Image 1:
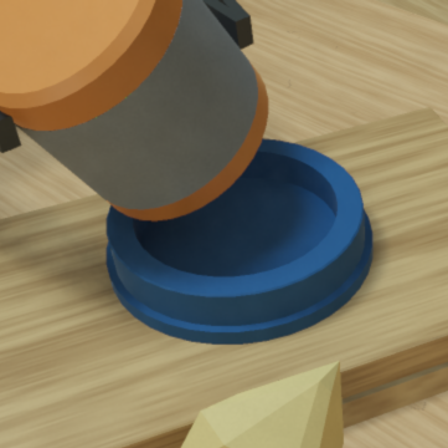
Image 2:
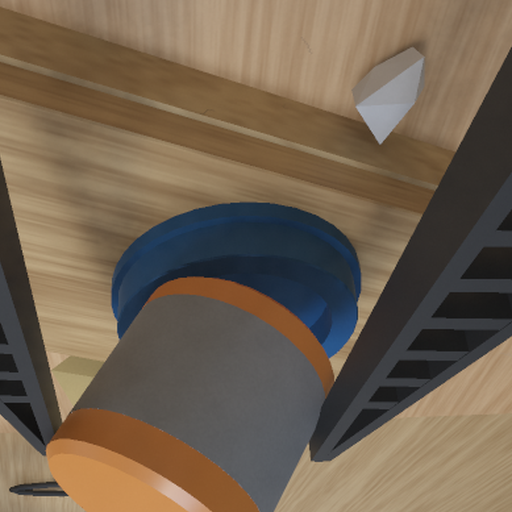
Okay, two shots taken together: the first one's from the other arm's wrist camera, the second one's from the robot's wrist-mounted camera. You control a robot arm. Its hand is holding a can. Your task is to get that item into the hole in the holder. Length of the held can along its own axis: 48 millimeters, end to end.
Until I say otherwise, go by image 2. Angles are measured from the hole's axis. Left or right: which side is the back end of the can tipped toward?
Left
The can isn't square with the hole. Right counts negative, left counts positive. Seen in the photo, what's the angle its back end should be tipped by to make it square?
-28°
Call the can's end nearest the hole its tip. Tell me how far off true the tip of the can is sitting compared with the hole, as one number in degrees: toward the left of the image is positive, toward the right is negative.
-28°
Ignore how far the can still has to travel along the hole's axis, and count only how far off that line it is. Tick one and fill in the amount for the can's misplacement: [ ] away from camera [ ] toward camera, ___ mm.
Toward camera, 15.2 mm
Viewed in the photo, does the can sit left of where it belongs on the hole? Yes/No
No
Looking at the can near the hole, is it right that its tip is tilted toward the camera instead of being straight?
No
